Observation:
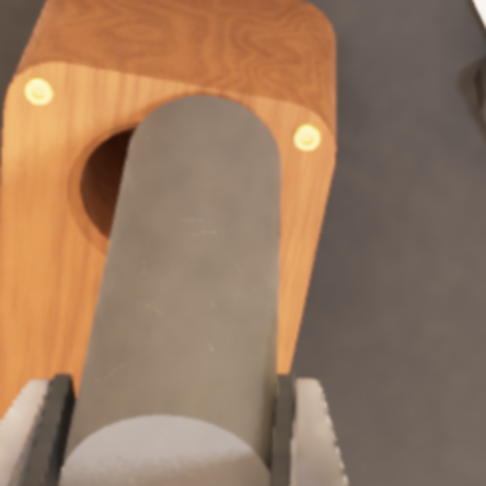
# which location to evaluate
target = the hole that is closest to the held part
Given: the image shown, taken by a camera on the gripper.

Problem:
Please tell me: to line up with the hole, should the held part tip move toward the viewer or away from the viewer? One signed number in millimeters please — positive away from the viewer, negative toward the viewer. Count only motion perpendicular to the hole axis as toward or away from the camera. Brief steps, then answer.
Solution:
Tip at (204, 164), hole at (155, 199)
Gap along the axis ≈ 2.0 mm
Pushed straight in, it lands at (205, 159)
Its miss has a component of 49.5 px toward the viewer
Scale that way ≈ 5.05 px/mm
Offset = 49.5 / 5.05 = 9.8 mm
Answer: 9.8

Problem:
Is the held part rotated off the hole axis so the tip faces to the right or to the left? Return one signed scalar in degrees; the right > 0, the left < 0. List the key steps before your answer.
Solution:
Tip at (204, 164)
50 mm back along its center line: (184, 342)
If it were straight, that would be at (176, 342)
The difference has a component of 7.8 px to the right
At about 7.26 px/mm, that's 7.8 / 7.26 = 1.1 mm
Its back end leans asin(1.1 / 50) = 1° that way, so its tip points to the left
Answer: -1

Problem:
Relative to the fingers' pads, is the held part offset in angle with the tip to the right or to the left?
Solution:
Left

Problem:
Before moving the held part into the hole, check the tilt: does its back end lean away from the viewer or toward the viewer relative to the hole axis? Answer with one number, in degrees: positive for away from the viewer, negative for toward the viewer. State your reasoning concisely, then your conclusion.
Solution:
Tip at (204, 164)
50 mm back along its center line: (184, 342)
If it were straight, that would be at (176, 342)
The difference has a component of 1.9 px toward the viewer
At about 5.75 px/mm, that's 1.9 / 5.75 = 0.3 mm
Its back end leans asin(0.3 / 50) = 0° that way
Answer: 0
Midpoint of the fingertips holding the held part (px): (178, 406)
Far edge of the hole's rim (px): (145, 262)
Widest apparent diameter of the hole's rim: 156 px
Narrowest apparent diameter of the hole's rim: 131 px
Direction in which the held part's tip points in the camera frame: [-0.03, -0.59, 0.80]
